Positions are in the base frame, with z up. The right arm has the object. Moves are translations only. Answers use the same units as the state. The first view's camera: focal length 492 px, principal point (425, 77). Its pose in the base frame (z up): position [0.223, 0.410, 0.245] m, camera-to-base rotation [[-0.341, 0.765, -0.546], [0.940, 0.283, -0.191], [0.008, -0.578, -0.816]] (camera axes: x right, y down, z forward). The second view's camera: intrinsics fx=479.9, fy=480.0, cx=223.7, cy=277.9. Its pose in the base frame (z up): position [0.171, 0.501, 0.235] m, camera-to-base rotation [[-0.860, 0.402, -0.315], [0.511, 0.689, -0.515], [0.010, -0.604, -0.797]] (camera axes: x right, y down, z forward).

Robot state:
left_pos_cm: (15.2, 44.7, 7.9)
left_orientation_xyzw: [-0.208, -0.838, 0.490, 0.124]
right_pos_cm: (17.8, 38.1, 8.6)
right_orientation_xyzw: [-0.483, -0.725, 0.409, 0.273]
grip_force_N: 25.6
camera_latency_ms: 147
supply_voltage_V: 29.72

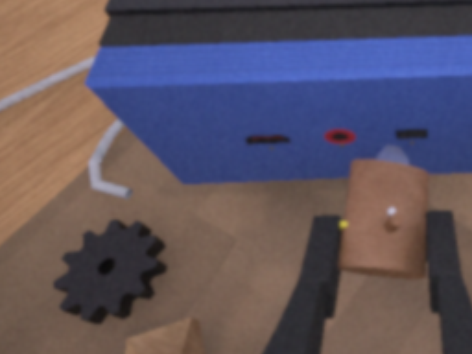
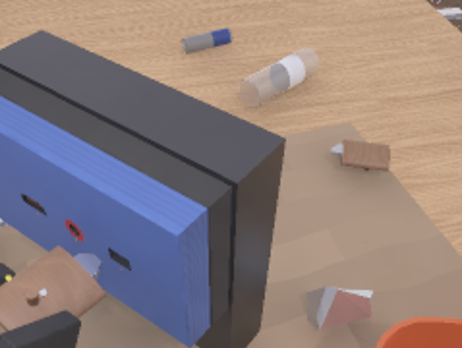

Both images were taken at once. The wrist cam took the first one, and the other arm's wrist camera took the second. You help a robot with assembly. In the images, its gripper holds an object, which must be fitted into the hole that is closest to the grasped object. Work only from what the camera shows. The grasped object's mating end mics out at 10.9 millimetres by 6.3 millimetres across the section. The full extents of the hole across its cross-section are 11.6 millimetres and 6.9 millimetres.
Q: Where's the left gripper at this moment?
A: (15.2, 44.7, 7.9)
